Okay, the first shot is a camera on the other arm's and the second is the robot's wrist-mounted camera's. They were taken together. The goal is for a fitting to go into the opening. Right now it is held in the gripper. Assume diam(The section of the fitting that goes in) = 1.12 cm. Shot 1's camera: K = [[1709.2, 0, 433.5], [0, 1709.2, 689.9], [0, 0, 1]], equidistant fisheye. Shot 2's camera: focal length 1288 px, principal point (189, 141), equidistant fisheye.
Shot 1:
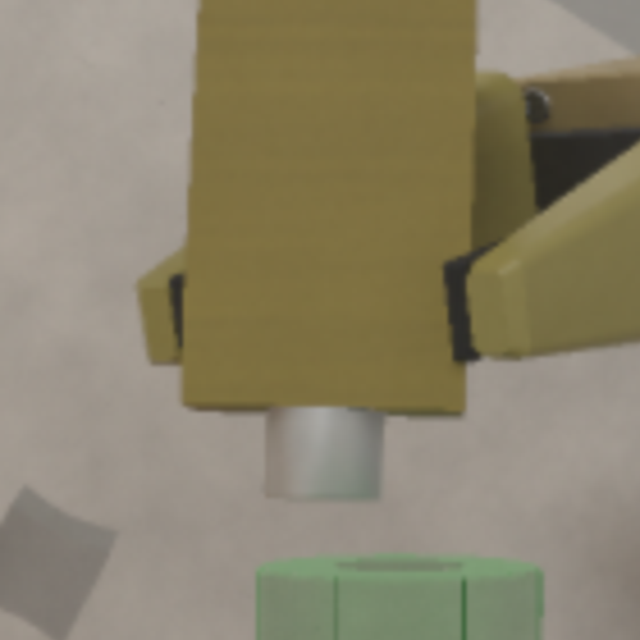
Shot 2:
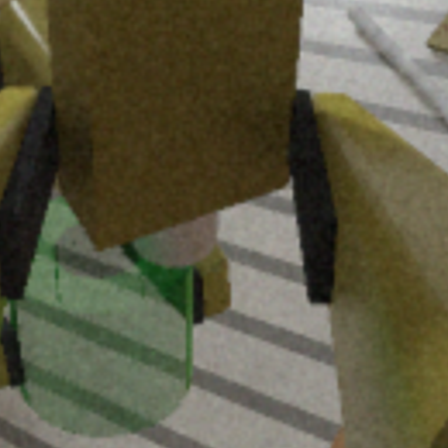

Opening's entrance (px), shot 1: (399, 565)
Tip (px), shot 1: (323, 499)
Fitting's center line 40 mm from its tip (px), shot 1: (338, 82)
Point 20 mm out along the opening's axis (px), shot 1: (400, 340)
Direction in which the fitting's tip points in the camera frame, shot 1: [-0.03, 0.99, 0.10]
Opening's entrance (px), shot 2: (97, 248)
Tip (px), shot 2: (174, 237)
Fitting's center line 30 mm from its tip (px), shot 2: (175, 48)
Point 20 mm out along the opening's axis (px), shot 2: (91, 127)
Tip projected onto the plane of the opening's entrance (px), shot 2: (174, 268)
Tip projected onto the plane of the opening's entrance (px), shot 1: (323, 557)
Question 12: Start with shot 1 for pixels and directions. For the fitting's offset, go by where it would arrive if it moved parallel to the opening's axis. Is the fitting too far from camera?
Yes
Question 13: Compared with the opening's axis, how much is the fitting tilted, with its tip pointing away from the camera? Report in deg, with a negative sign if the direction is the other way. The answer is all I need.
-4
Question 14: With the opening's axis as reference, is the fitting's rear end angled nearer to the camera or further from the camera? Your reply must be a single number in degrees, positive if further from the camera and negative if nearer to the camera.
4
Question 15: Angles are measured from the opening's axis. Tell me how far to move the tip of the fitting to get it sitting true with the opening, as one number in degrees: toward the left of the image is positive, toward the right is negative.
-2°
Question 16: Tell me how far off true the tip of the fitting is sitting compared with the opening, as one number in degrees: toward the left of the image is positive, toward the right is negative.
2°
